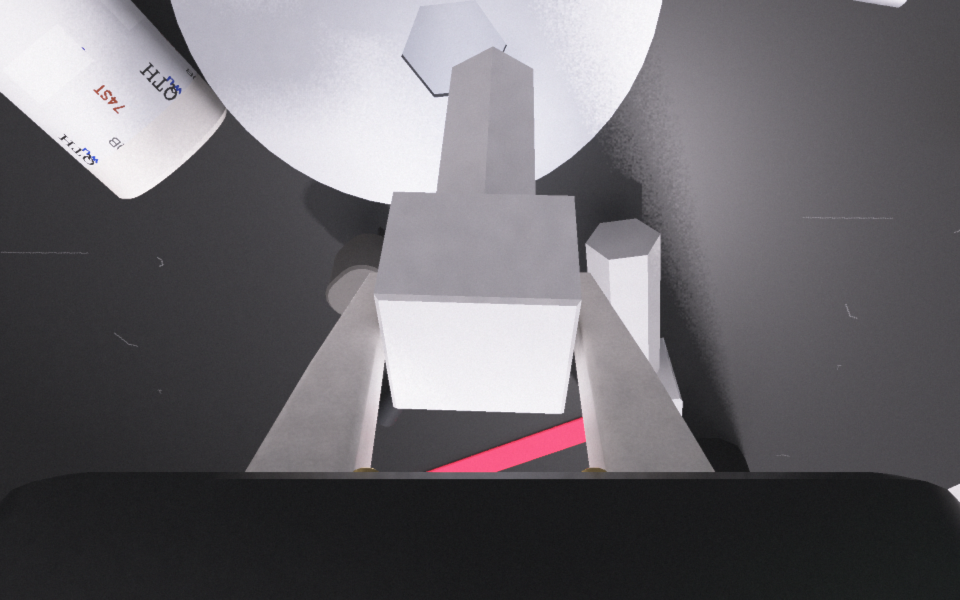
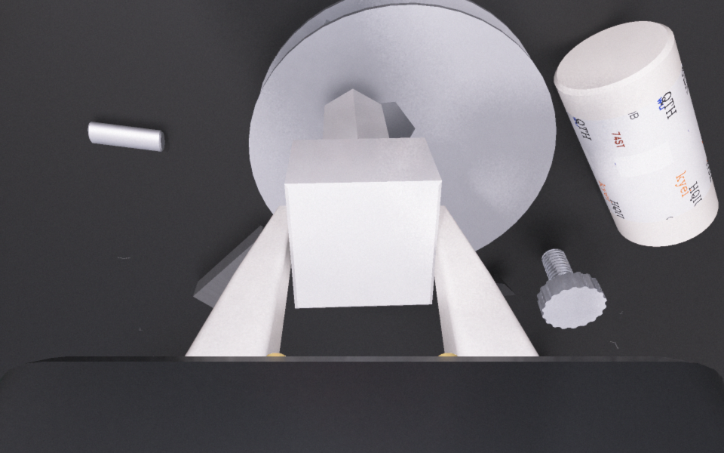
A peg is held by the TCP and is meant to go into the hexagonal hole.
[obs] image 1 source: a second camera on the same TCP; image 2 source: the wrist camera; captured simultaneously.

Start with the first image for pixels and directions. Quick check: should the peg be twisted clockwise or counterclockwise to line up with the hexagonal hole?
clockwise
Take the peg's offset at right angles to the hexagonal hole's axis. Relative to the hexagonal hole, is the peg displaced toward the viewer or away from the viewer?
Away from the viewer
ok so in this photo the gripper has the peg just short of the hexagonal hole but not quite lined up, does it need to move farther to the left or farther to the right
farther to the left
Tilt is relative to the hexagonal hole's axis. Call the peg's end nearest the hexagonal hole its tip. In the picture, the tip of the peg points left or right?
right
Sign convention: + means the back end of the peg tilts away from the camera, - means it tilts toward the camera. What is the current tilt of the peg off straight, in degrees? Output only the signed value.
+9
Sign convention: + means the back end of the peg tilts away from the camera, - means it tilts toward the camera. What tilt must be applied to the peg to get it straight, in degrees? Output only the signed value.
-9
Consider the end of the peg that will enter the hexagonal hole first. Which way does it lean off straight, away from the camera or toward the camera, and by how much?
Toward the camera, 9°
